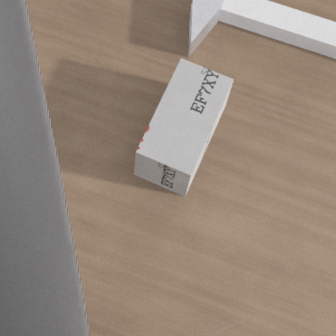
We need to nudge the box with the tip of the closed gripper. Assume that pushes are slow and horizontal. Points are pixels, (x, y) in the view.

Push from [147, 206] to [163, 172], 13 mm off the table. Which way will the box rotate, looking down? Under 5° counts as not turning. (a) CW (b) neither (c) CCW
b
